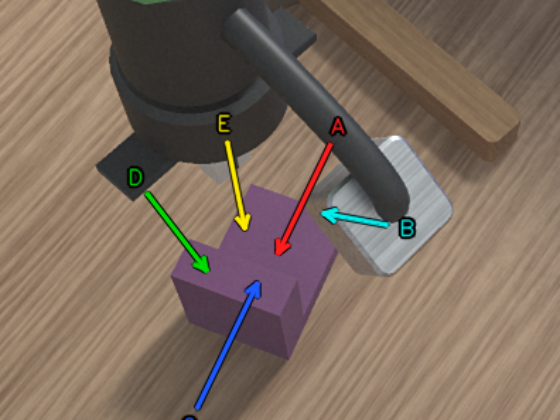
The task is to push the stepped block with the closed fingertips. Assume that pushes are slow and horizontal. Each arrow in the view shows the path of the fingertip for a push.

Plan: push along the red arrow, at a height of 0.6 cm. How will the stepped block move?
It slides along with almost no turn.
